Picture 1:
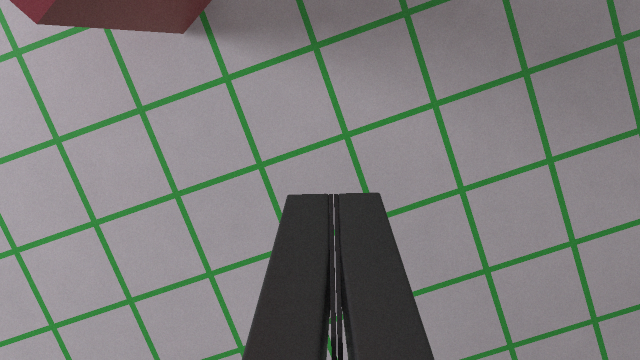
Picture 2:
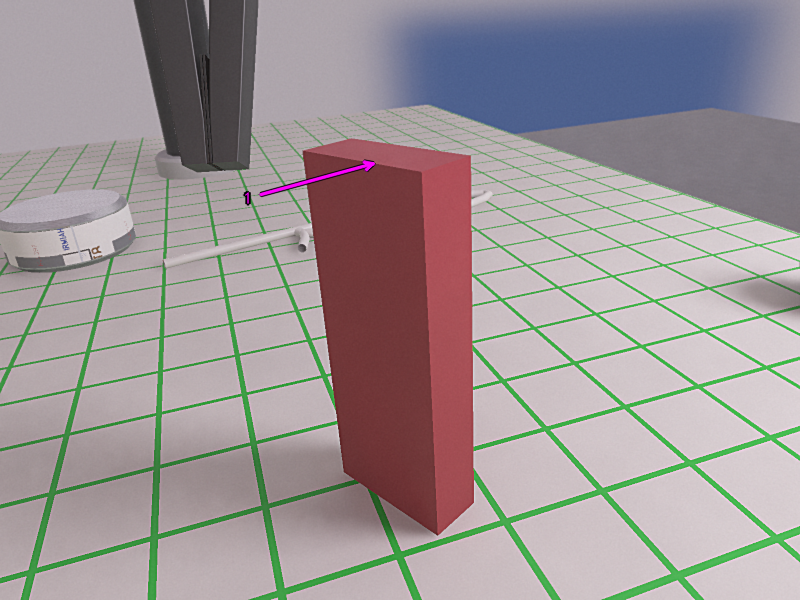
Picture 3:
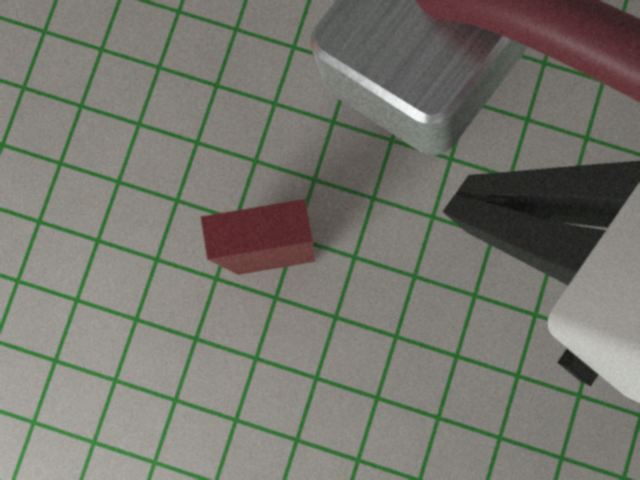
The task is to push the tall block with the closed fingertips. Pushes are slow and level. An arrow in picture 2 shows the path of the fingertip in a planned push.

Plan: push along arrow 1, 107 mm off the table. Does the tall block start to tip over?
Yes
